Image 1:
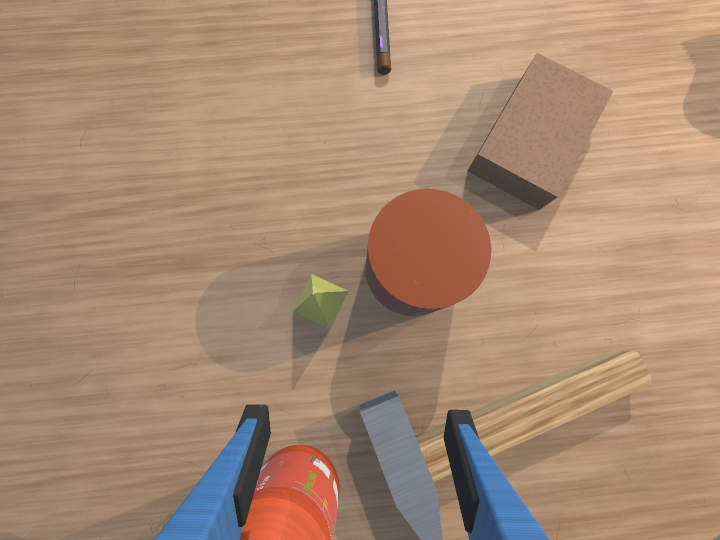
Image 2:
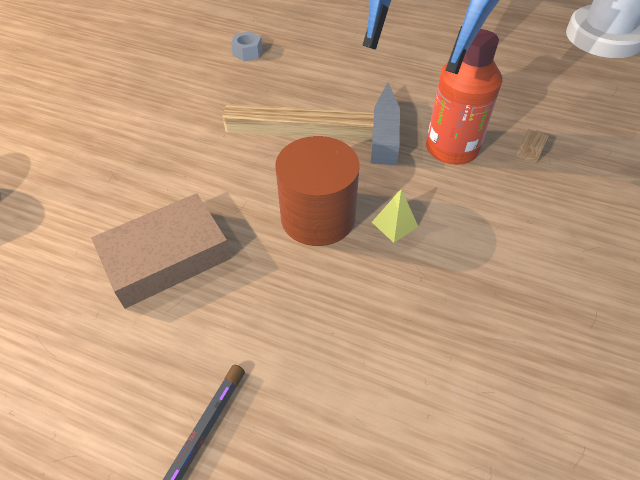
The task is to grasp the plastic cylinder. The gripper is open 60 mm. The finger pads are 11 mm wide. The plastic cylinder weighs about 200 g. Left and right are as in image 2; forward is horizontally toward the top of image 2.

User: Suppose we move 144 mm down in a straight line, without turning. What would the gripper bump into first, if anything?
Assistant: The bottle
